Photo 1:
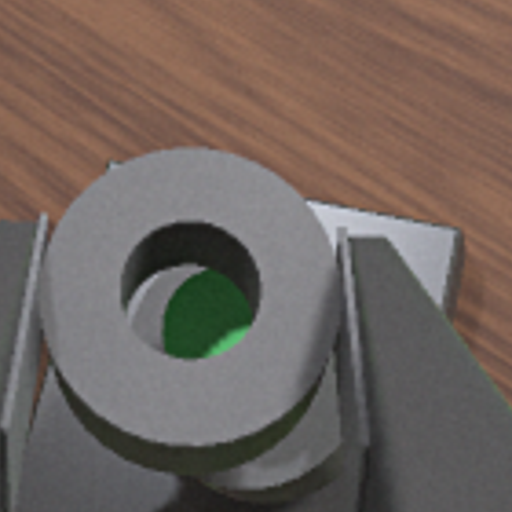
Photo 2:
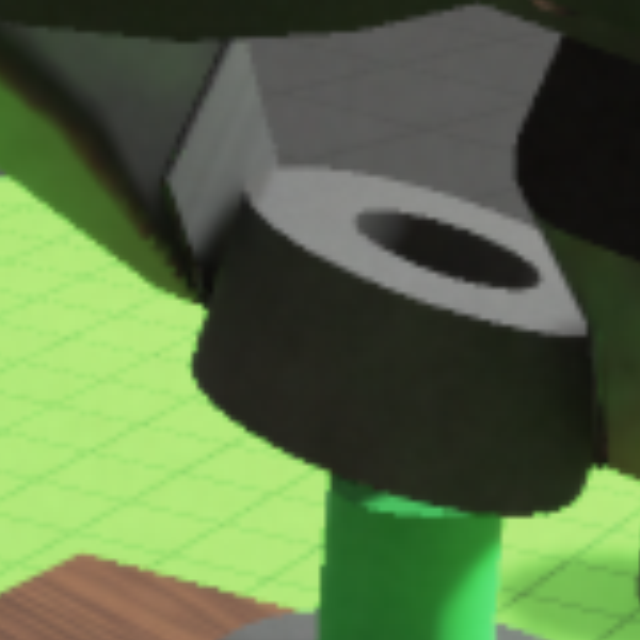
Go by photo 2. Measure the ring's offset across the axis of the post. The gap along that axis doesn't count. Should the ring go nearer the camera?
No
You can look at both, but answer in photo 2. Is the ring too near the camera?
Yes
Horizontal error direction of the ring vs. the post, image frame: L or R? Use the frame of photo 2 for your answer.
L
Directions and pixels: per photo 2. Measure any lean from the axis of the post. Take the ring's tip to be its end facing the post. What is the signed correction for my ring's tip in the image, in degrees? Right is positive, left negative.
14°
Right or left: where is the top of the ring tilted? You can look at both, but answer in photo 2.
right
